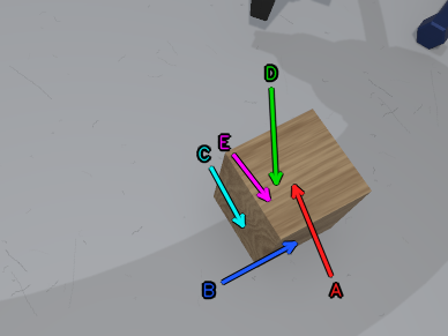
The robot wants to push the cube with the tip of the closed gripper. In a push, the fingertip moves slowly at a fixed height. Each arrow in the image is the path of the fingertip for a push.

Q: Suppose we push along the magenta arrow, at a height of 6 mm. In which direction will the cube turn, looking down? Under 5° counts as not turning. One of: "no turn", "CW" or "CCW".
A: no turn
